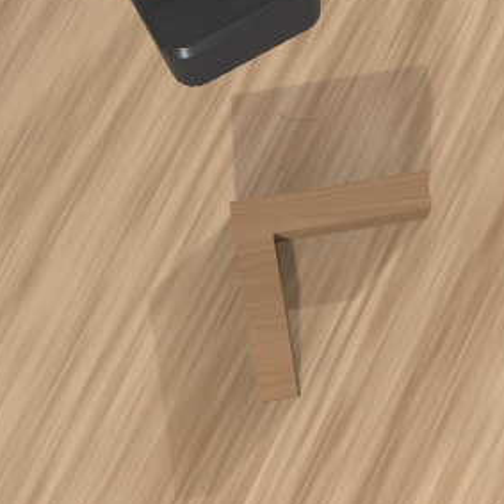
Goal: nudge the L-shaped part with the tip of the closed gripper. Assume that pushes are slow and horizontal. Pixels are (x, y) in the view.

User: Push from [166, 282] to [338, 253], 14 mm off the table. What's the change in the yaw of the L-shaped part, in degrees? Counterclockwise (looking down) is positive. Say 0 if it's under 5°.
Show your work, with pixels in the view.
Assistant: In the view, it goes mostly right.
The center of mass is at [303, 258].
The push's line passes through the center of mass.
Pushing right, through the center of mass, slides it with almost no turn.
Answer: 0
